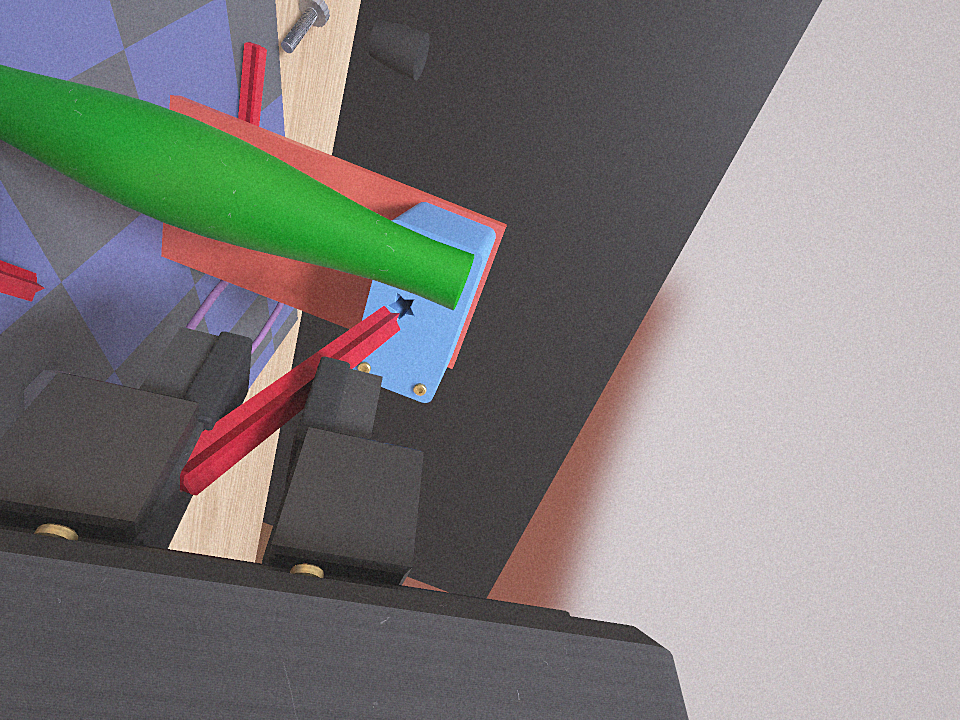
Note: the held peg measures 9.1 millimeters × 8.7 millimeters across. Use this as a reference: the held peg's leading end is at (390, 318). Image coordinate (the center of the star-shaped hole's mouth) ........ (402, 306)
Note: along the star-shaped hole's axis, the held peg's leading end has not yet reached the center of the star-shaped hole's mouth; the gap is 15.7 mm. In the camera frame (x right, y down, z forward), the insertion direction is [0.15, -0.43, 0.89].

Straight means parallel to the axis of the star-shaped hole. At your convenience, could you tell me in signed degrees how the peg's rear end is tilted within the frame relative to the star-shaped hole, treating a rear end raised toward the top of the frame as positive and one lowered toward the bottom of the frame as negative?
-2°

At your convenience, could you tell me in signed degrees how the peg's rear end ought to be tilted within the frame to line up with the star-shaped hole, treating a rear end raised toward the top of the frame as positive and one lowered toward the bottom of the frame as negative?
+2°

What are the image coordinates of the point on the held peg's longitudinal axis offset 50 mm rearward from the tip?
(286, 396)

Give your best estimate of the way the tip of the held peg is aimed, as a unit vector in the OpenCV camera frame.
[0.35, -0.44, 0.83]

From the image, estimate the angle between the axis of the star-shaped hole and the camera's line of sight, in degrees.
26°

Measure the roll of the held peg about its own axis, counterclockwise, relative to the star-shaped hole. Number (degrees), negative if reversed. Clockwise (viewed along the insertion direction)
0

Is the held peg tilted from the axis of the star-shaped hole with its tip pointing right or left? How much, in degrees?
right, 12°

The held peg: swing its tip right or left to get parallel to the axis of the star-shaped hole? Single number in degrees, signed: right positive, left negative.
-12

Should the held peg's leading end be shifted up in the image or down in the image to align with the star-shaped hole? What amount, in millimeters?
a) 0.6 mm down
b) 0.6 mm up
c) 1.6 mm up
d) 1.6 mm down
d

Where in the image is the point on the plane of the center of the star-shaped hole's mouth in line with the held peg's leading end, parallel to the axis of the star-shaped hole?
(403, 302)
